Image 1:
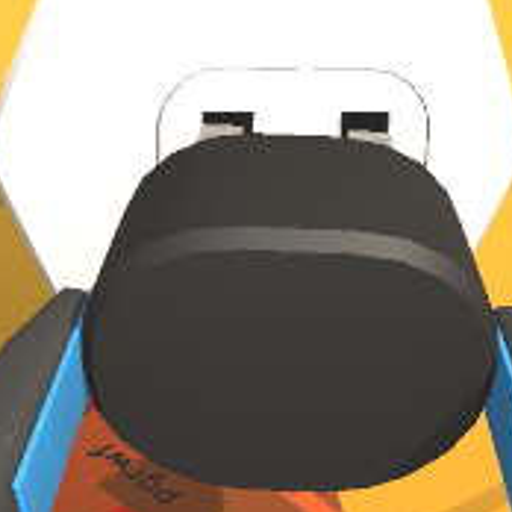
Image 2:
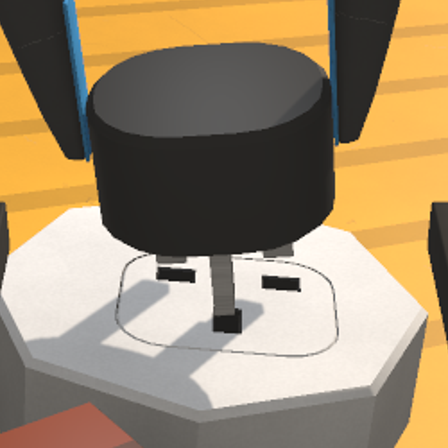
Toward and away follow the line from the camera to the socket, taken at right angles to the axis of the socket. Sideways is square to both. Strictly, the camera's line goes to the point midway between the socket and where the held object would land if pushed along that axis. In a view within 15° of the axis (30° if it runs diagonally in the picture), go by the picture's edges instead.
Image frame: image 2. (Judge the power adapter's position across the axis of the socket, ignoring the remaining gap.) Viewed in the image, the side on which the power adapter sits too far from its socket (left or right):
Left
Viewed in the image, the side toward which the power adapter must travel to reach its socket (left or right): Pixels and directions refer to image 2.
Right
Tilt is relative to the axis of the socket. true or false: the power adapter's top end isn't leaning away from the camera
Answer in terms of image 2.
true
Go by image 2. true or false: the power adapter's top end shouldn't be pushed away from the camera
false
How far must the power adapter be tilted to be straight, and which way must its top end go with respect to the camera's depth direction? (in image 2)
7 degrees, top end away from the camera
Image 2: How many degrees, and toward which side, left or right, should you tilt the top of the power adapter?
9 degrees, right
